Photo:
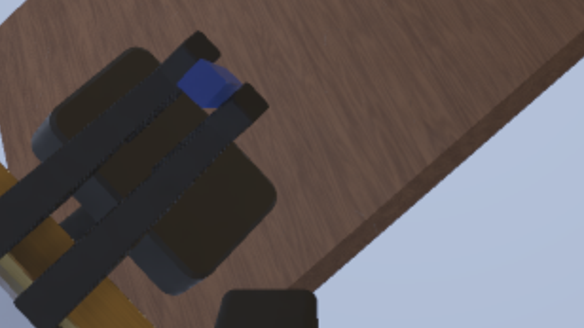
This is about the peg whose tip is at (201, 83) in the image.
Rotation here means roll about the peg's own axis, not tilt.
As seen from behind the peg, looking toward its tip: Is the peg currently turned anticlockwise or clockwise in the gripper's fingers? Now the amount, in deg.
4 deg clockwise

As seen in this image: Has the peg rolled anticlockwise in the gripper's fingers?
yes
